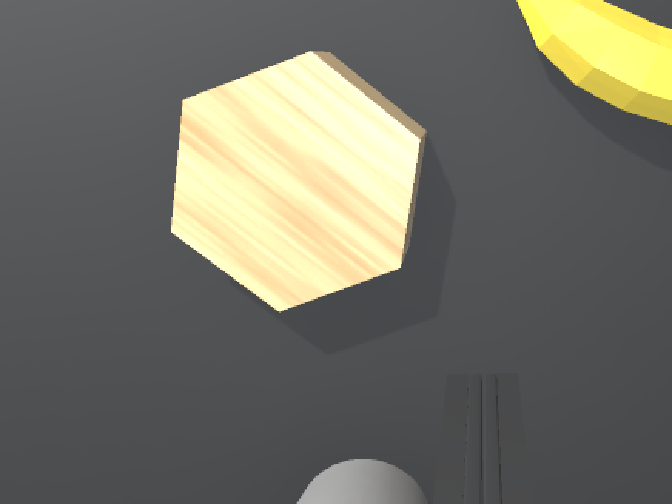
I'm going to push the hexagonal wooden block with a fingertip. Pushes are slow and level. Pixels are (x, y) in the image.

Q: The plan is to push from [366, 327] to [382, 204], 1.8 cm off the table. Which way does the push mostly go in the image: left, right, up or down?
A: up

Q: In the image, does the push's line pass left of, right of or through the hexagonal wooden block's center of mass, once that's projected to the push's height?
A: Right of it

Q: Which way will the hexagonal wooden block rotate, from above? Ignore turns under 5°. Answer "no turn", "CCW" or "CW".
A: CCW
